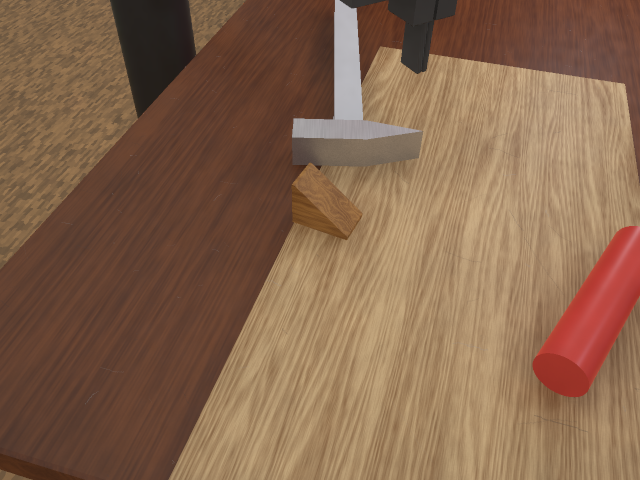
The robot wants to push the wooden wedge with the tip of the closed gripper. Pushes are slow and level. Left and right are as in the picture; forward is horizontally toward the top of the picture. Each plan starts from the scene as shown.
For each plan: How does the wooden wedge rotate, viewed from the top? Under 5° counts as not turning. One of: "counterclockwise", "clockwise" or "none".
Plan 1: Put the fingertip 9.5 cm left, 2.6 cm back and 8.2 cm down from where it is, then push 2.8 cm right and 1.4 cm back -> none
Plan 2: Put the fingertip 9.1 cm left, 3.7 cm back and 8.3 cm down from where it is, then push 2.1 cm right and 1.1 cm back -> counterclockwise
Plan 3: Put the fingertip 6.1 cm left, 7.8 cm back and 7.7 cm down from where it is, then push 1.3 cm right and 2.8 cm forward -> counterclockwise
